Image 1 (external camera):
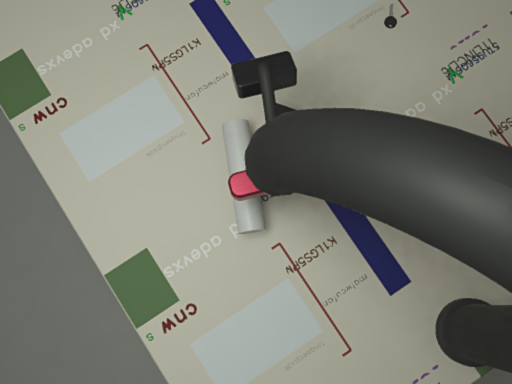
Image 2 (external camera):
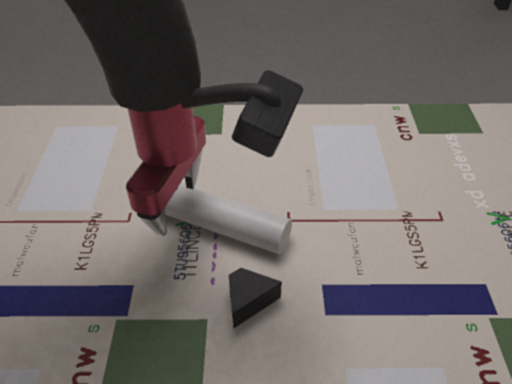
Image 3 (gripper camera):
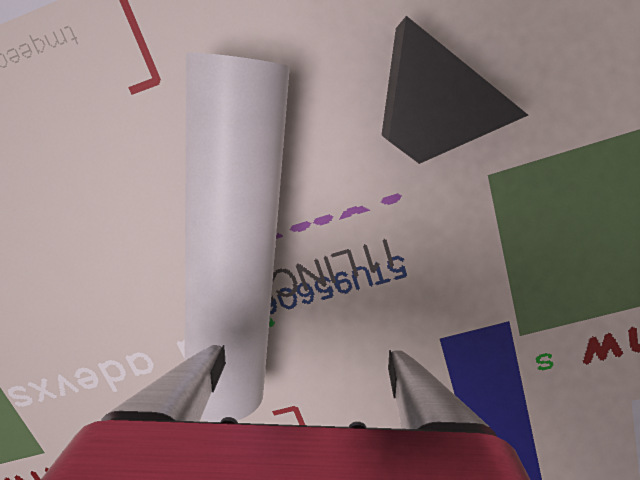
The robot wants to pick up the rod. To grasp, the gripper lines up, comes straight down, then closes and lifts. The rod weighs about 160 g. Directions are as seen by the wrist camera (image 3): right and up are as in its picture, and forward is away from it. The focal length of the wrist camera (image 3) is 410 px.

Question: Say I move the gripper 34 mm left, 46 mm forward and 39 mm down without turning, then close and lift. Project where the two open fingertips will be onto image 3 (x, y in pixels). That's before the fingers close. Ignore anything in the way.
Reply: [177, 406] and [303, 410]

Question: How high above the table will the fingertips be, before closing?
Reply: 24 mm

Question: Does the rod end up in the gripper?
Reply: No.

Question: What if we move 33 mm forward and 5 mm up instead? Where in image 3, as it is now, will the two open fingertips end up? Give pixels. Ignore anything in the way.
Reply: [241, 324] and [376, 328]

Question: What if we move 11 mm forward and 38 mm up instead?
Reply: [231, 254] and [383, 257]

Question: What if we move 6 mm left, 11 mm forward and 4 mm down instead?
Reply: [216, 356] and [369, 361]

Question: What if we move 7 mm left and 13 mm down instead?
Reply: [208, 388] and [371, 394]

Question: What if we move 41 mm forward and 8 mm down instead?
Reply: [244, 347] and [374, 351]

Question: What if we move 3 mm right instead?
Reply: [231, 353] and [395, 358]

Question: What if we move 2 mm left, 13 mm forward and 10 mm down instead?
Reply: [226, 368] and [377, 373]
